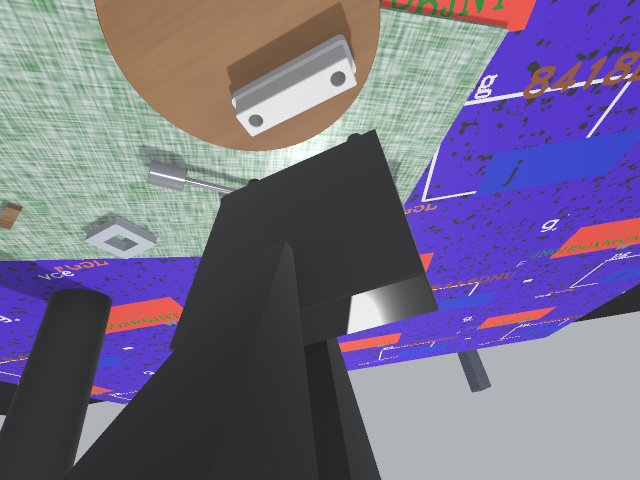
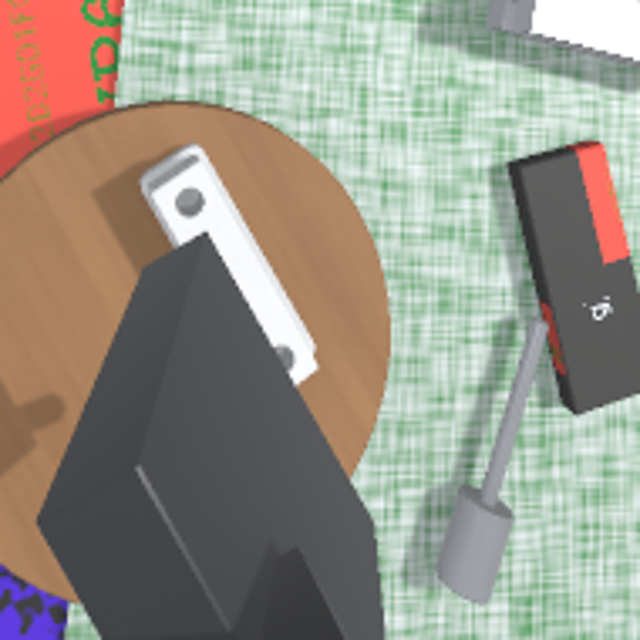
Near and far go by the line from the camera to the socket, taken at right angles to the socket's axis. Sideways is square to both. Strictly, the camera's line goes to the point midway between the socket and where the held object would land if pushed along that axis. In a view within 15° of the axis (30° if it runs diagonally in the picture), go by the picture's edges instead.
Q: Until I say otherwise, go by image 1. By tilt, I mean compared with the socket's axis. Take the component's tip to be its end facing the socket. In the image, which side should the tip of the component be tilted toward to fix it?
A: Left
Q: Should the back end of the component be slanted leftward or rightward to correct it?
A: It should be slanted rightward.
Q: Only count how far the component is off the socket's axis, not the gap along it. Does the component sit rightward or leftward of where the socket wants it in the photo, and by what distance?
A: Leftward, 1.1 mm
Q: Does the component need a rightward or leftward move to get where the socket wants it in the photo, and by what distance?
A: Rightward, 1.1 mm
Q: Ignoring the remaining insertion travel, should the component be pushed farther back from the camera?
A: Yes.
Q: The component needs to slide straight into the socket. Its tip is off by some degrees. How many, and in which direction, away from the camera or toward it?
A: 15 degrees, away from the camera.
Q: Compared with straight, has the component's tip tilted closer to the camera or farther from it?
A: Farther from the camera.
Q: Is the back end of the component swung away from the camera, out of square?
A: No
